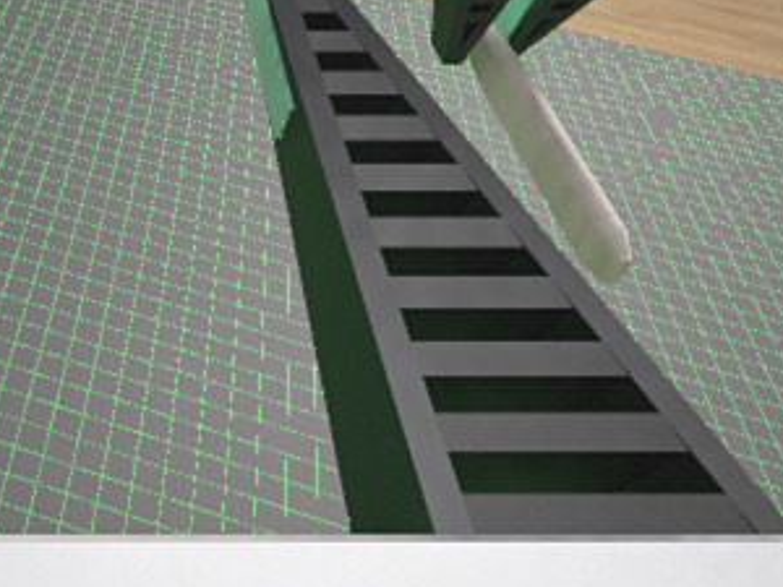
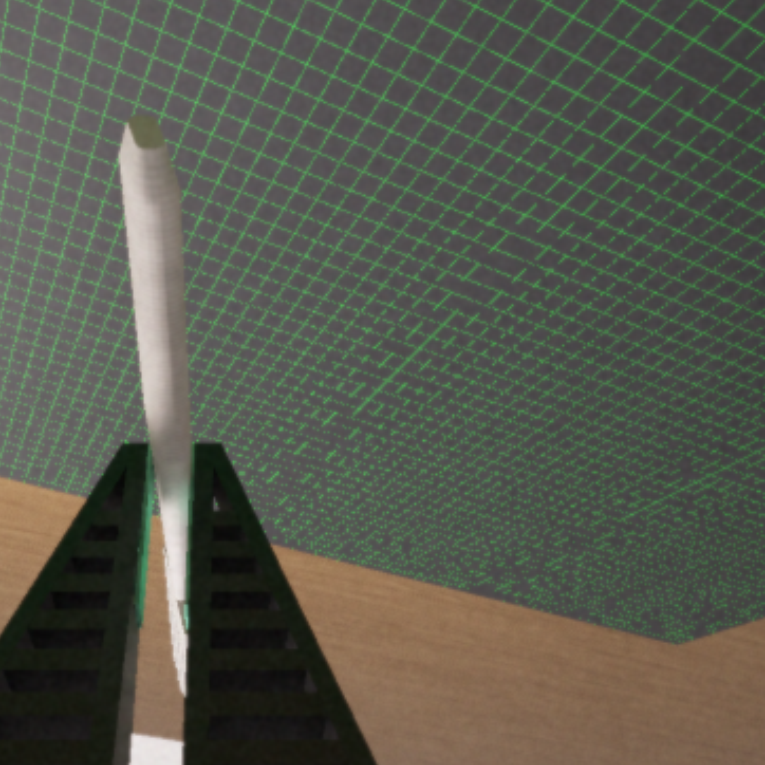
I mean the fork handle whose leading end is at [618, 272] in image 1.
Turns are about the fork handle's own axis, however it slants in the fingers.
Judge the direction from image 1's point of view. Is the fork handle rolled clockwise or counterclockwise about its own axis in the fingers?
Counterclockwise
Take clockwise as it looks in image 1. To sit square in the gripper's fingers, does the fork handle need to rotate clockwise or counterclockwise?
Clockwise
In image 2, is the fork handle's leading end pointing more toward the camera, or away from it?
Toward
